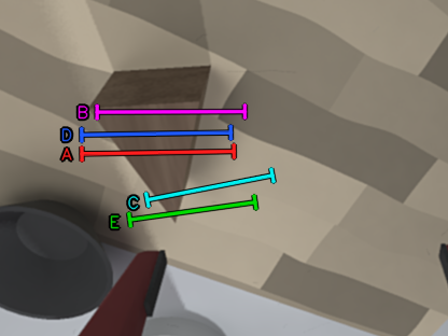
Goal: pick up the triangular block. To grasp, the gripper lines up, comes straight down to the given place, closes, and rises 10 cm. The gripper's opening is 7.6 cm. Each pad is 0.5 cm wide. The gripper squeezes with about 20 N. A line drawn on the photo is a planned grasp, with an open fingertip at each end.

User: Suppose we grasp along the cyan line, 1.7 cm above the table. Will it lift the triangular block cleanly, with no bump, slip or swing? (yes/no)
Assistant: yes
